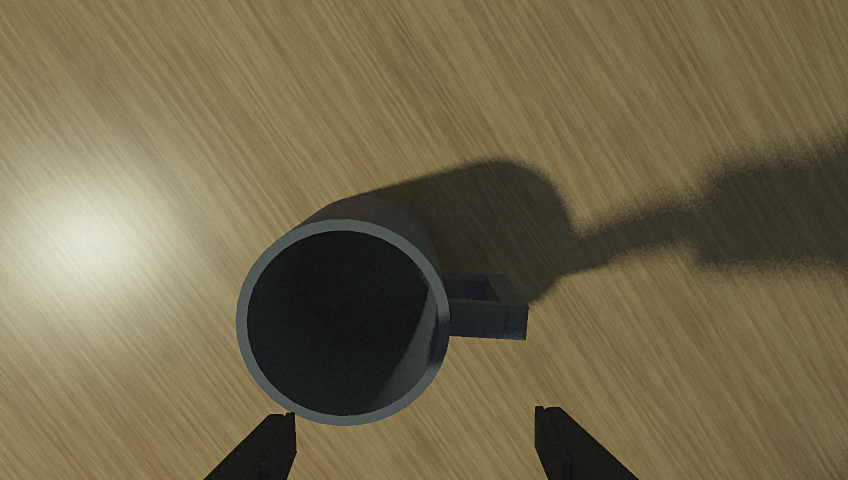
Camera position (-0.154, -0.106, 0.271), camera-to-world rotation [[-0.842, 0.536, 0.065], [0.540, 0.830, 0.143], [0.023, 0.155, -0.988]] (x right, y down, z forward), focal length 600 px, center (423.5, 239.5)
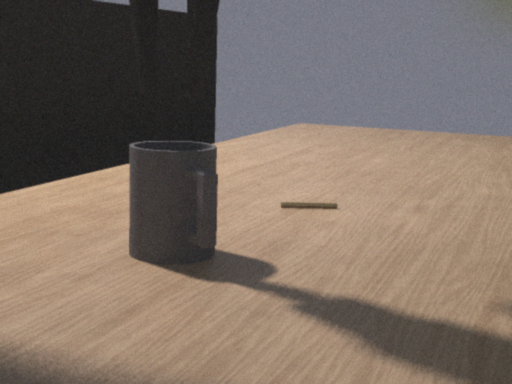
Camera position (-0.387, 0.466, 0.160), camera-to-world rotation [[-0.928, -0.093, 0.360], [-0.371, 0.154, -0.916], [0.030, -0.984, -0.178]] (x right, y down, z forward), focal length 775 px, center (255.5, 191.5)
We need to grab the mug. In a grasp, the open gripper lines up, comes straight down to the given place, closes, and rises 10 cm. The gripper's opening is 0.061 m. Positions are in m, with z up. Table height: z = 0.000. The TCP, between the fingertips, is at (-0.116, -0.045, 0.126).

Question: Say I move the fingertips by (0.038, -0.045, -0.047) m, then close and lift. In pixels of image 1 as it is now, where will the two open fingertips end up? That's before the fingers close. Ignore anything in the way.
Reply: (148, 315) and (336, 311)

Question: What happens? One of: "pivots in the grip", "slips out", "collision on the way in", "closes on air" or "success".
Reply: success
